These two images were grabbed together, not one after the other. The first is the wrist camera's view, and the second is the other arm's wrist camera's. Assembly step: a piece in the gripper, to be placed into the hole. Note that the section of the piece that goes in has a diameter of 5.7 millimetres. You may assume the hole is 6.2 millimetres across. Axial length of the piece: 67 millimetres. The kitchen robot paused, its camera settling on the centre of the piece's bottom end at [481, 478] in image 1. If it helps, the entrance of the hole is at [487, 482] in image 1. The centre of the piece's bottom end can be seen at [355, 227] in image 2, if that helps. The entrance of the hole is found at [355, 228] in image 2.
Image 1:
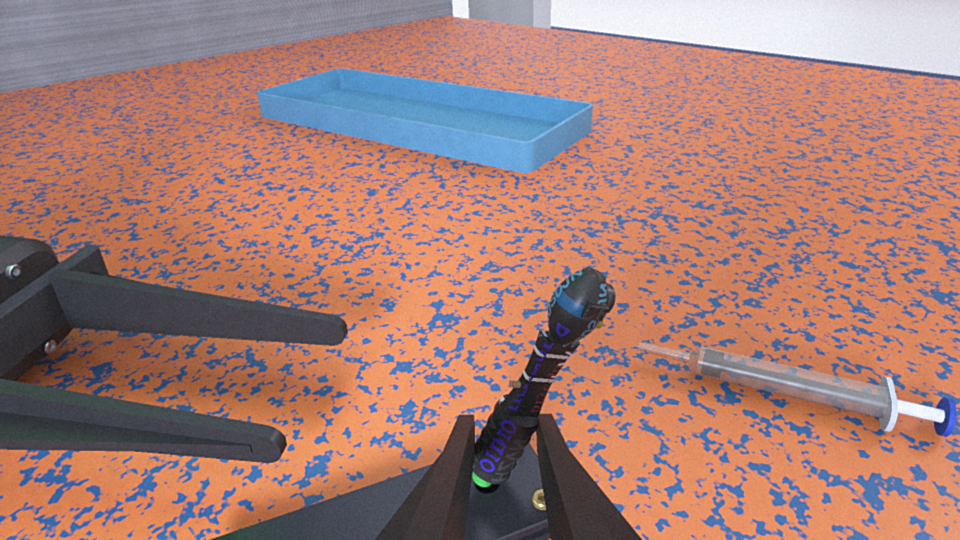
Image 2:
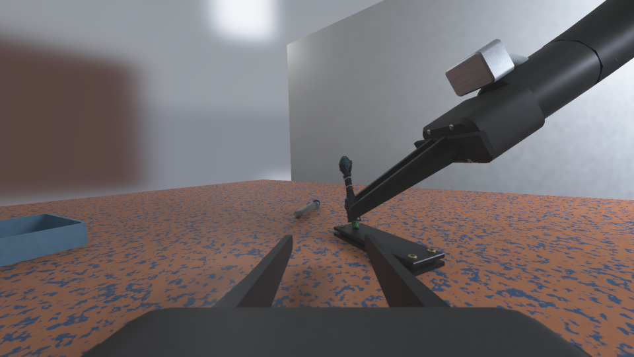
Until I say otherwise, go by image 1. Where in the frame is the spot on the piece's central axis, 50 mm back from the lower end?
[562, 333]

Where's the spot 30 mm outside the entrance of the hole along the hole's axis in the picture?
[484, 400]

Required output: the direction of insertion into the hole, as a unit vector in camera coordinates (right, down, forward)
[0.03, 0.86, 0.52]

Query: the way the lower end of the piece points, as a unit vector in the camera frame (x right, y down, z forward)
[-0.37, 0.82, 0.43]

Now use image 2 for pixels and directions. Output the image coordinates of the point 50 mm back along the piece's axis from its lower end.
[346, 173]

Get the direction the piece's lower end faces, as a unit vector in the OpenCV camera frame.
[0.12, 0.94, -0.33]

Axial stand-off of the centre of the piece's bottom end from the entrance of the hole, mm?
1.7 mm

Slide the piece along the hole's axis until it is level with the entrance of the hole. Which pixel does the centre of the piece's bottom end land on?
[355, 229]

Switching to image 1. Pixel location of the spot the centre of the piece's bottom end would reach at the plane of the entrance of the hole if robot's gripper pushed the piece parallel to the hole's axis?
[482, 482]

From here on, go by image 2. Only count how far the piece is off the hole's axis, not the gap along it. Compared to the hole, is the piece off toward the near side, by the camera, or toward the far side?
Toward the near side, 1.4 mm.

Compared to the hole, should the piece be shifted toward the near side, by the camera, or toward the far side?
Toward the far side, 1.4 mm.

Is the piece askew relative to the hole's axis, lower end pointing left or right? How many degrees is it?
Right, 9°

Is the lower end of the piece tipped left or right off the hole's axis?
Right

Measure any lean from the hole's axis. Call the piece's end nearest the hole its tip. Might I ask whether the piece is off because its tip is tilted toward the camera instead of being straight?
Yes
